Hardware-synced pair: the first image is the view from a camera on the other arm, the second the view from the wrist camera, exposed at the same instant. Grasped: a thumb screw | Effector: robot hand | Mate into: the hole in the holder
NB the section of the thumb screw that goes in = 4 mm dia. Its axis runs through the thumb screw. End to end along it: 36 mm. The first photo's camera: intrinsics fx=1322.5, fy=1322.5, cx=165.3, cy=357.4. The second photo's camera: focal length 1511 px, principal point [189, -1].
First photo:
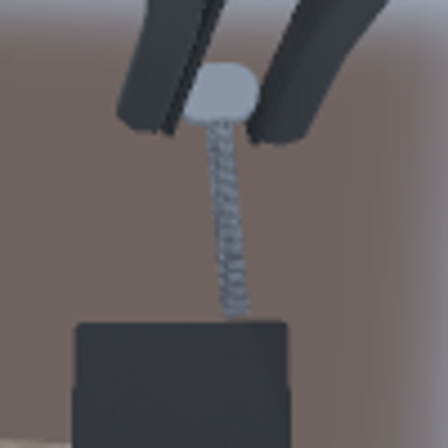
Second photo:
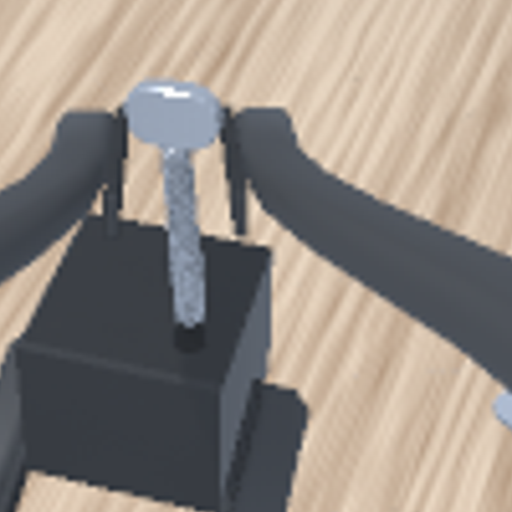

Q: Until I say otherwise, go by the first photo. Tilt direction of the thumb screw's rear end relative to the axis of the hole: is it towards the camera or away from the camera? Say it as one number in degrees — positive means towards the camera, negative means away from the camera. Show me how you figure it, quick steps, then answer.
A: Leading end at [235, 313]
30 mm back along its center line: [216, 105]
If it were straight, that would be at [231, 103]
The difference has a component of 1.6 px away from the camera
At about 2.55 px/mm, that's 1.6 / 2.55 = 0.6 mm
Its rear end leans asin(0.6 / 30) = 1° that way, so its leading end points towards the camera
Answer: -1
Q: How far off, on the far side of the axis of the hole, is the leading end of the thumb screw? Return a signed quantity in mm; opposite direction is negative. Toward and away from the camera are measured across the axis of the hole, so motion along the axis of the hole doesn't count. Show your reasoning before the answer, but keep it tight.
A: The first photo: leading end at [235, 313], hole at [238, 330]
The second photo: leading end at [190, 315], hole at [190, 338]
Let g be the gap along the axis, d the offset away from the first photo's camera, and s the offset to the right in the first photo
s ≈ -0.4 mm
In the first photo it looks 2.3 mm out along the axis: 0.98 g - 0.19 d = 2.3
In the second photo it looks 2.9 mm out along the axis: 0.7 g + 0.68 d - 0.24 s = 2.9
Solving: g = 2.6 mm, d = 1.4 mm
Answer: 1.4
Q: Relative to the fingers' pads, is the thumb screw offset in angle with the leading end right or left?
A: Right
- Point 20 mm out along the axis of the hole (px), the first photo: [236, 186]
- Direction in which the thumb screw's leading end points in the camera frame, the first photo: [0.08, 0.98, -0.19]
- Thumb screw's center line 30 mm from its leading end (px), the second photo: [174, 126]
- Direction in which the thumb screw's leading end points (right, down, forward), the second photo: [0.07, 0.86, 0.51]
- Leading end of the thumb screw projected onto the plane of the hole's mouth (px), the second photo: [191, 329]
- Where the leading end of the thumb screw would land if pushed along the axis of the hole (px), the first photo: [235, 332]
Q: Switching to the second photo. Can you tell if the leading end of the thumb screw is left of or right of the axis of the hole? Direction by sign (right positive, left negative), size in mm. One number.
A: 0.1
